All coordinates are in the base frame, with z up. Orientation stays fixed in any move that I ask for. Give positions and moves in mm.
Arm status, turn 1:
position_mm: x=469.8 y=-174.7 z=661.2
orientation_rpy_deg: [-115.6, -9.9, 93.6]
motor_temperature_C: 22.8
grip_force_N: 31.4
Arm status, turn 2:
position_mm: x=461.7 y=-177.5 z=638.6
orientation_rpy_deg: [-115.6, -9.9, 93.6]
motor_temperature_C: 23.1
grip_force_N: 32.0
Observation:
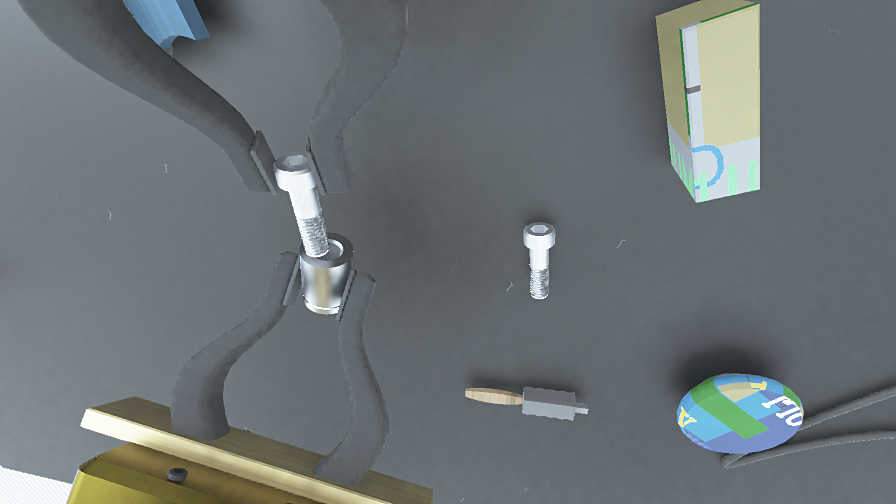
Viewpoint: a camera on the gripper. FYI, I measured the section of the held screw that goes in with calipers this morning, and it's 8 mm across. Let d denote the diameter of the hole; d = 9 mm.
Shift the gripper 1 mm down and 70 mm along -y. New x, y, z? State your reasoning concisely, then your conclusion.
Now at x=461.7 y=-177.5 z=638.6
Move by x=0.0 y=-70.0 z=-1.0
x: 461.7 + 0.0 = 461.7
y: -177.5 - 70.0 = -247.5
z: 638.6 - 1.0 = 637.6
Final answer: x=461.7 y=-247.5 z=637.6

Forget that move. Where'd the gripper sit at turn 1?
x=469.8 y=-174.7 z=661.2
